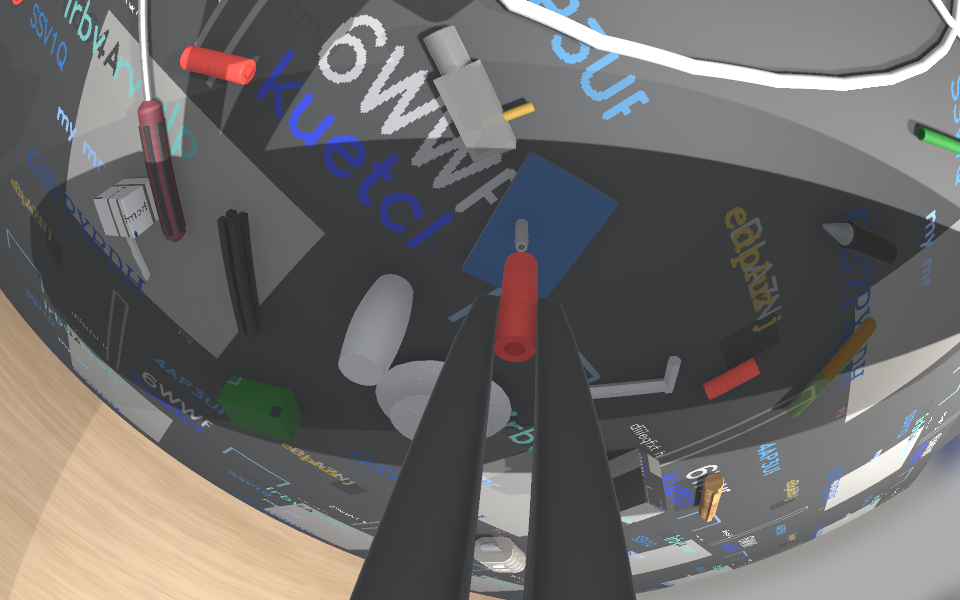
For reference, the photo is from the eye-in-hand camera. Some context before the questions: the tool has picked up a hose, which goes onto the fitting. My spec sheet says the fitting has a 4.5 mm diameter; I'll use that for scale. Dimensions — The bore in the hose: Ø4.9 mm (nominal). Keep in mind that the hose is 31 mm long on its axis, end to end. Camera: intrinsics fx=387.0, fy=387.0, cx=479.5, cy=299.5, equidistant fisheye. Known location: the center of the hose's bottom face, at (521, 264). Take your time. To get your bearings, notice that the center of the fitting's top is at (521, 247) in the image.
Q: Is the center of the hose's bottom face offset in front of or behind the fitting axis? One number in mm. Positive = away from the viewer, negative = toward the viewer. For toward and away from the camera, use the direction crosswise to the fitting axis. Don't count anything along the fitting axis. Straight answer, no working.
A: -1.3
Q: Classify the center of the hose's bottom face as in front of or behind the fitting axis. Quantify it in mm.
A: in front, 1.3 mm
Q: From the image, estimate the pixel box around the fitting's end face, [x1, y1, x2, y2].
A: [516, 242, 527, 251]
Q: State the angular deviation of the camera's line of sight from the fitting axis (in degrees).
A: 31°
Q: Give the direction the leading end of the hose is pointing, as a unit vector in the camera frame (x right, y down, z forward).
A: [0.13, -0.68, 0.72]
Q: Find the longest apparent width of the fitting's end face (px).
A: 11 px
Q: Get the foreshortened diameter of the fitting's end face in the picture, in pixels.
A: 9 px
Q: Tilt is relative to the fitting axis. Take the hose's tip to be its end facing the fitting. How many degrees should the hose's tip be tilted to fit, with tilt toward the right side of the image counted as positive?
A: -2°
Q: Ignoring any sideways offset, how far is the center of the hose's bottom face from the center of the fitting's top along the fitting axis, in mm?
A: 11.9 mm
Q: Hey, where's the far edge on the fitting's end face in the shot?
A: (521, 251)
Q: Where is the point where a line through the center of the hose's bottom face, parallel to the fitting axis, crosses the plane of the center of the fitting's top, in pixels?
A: (521, 243)
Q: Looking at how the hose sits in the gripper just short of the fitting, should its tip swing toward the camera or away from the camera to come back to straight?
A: Its tip should swing 4° away from the camera.
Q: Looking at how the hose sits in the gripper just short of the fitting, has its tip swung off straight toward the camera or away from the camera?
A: Its tip has swung 4° toward the camera.
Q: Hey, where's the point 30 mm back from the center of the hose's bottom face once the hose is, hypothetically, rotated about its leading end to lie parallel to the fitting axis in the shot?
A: (519, 339)
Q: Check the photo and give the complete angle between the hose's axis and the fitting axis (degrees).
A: 5°
